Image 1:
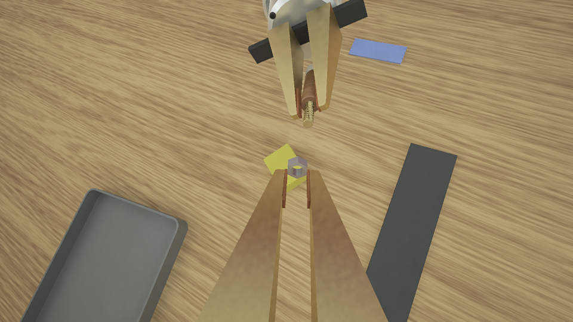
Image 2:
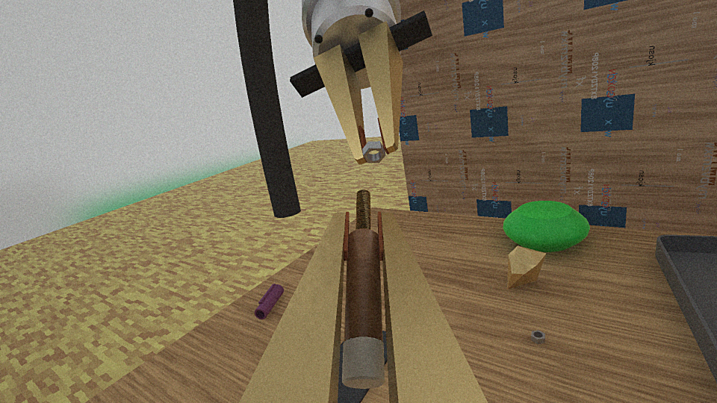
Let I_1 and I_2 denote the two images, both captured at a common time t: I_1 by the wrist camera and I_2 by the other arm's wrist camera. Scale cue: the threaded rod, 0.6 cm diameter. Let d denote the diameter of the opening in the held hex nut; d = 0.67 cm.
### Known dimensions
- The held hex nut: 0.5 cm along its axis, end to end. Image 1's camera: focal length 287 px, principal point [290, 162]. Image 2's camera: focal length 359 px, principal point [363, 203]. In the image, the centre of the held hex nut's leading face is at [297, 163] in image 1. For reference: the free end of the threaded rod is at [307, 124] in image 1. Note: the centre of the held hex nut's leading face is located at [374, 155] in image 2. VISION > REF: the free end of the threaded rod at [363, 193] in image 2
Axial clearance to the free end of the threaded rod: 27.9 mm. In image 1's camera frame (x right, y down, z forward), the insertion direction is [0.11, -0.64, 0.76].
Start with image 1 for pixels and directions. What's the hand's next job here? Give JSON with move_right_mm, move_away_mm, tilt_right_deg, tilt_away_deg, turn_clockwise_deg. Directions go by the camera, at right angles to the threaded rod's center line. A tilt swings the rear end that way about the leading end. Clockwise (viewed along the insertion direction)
{"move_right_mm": 2.6, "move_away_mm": -6.3, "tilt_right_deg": -5, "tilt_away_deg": -1, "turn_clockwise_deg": 0}
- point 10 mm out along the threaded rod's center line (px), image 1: [306, 134]
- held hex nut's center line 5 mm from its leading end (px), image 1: [297, 170]
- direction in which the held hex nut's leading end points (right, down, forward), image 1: [0.04, -0.66, 0.75]
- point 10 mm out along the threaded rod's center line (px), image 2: [363, 176]
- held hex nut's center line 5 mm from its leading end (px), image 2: [373, 149]
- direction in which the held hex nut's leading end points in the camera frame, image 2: [0.06, 0.74, -0.67]
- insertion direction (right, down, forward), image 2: [0.00, 0.77, -0.64]
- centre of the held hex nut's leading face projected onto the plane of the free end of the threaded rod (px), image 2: [375, 200]
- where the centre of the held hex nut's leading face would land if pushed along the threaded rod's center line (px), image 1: [302, 132]
